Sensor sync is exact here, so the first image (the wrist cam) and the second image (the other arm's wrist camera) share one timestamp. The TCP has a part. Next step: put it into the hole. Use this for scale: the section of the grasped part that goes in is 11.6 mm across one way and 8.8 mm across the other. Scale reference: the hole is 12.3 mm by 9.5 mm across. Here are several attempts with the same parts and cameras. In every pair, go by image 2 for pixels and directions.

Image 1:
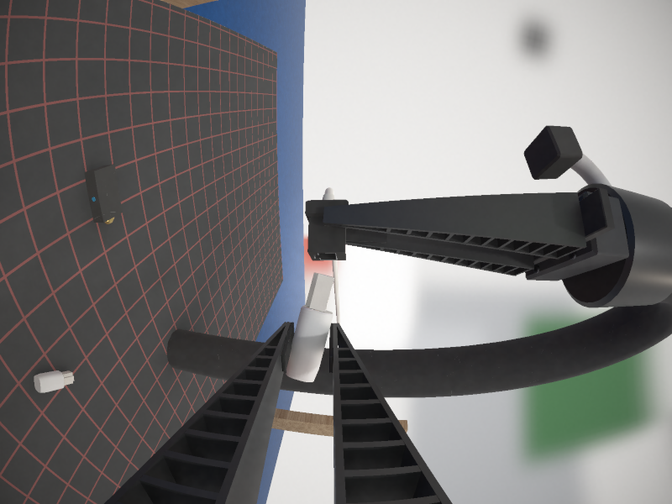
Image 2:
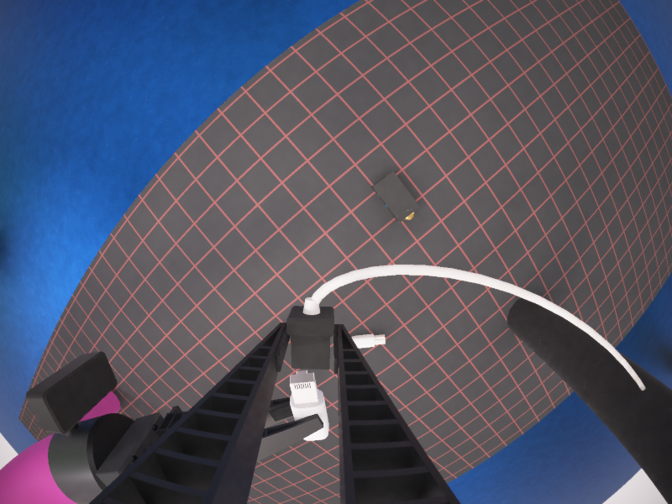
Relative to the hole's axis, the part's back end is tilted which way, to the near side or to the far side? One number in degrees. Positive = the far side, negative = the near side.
14

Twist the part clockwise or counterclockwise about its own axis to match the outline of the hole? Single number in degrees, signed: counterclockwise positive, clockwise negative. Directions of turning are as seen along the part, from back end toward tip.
4

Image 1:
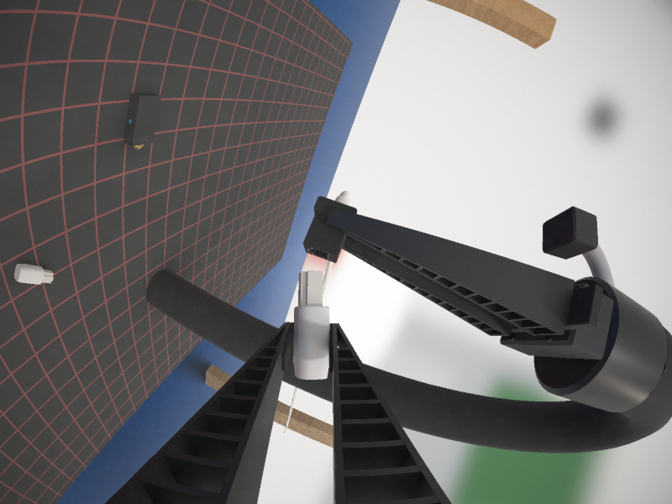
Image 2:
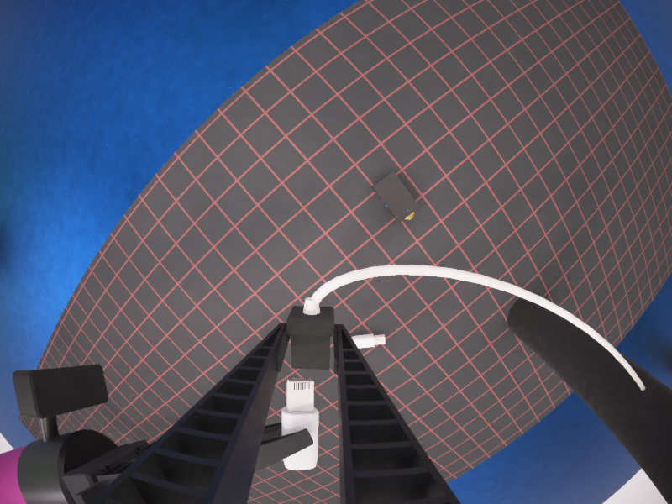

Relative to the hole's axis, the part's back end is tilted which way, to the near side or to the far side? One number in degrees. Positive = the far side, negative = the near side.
-20

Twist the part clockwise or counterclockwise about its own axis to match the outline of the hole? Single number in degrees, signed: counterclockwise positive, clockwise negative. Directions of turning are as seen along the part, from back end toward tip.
18

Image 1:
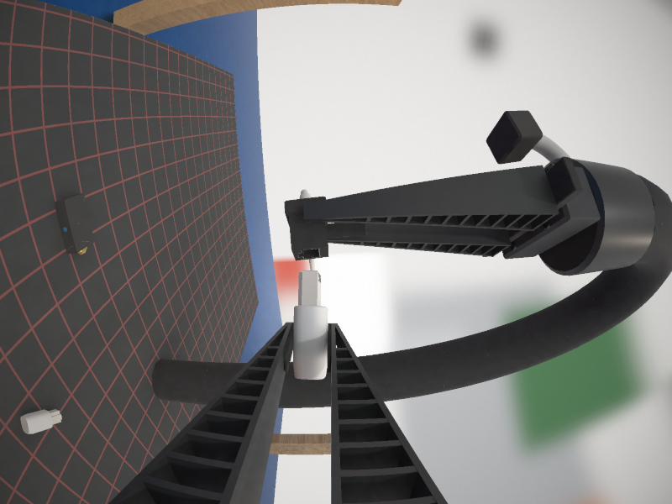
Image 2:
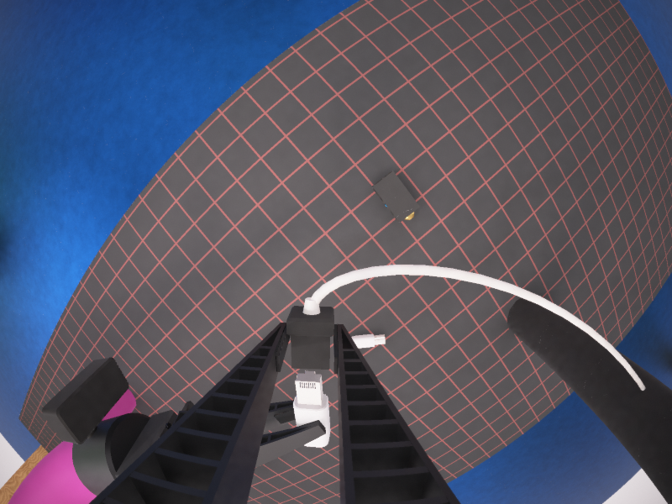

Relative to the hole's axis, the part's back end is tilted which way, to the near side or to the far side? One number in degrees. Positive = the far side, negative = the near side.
7

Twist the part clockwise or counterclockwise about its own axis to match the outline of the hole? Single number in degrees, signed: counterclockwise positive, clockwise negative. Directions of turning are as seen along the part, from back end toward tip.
-6

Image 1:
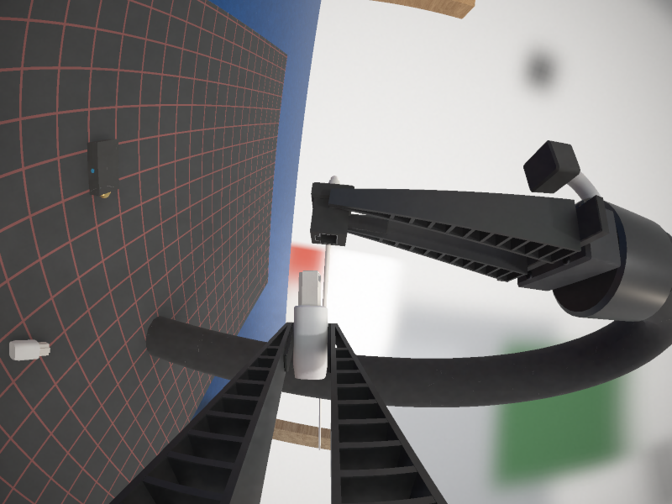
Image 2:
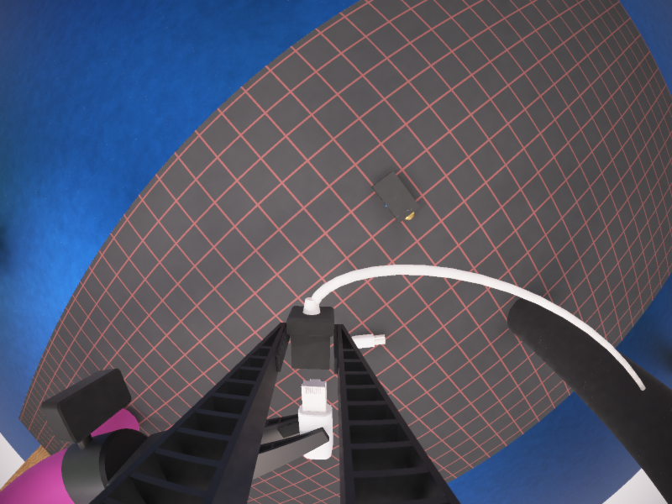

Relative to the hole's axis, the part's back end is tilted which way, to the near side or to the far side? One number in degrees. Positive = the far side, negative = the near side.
-5

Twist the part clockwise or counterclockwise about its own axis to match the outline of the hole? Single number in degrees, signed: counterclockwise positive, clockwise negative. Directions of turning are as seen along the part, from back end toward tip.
-5

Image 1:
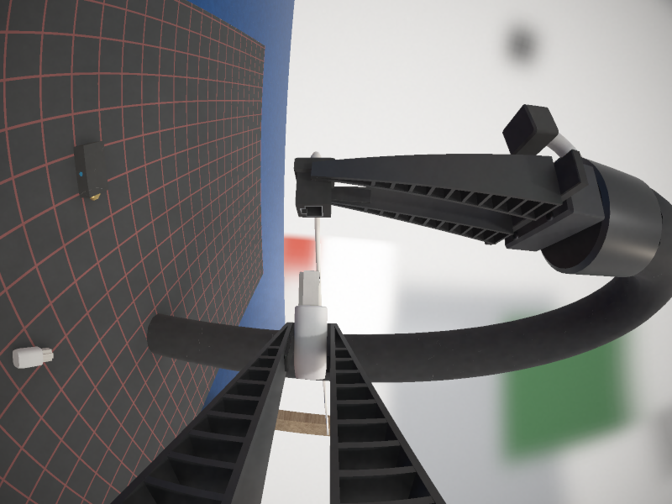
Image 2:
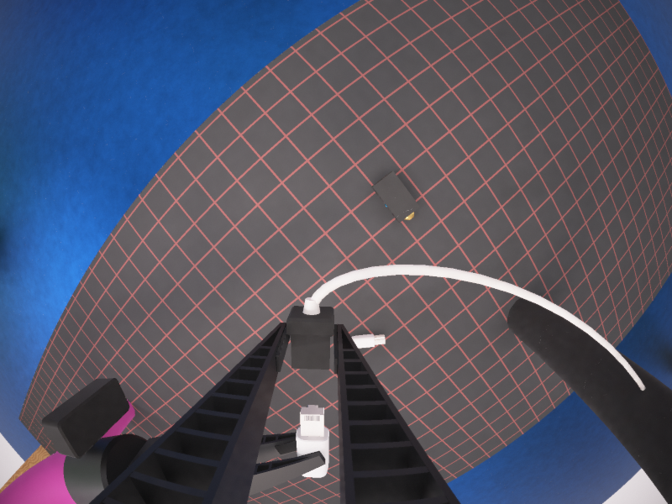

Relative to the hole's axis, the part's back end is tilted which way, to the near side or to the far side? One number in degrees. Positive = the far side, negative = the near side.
0

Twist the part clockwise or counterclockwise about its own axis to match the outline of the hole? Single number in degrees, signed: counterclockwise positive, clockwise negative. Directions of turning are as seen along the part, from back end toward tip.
0
